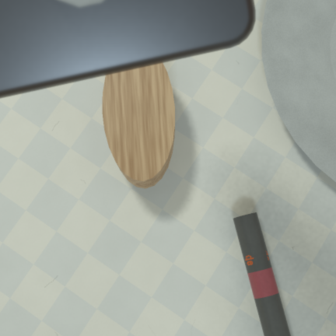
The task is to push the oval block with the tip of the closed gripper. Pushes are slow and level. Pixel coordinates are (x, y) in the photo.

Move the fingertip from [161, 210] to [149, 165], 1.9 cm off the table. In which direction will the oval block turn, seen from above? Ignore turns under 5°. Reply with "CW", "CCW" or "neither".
neither
